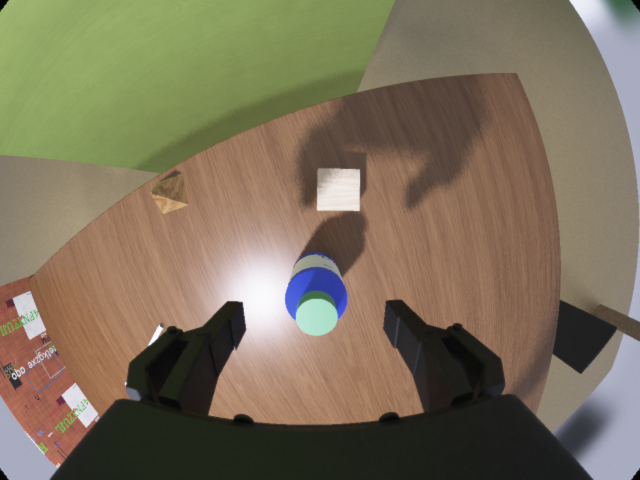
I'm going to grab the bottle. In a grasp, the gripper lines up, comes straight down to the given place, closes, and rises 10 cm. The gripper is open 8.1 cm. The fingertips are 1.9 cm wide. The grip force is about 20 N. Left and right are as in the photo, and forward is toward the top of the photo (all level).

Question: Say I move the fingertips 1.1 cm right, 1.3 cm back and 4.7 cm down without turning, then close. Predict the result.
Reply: It's held firmly, and lifts cleanly.
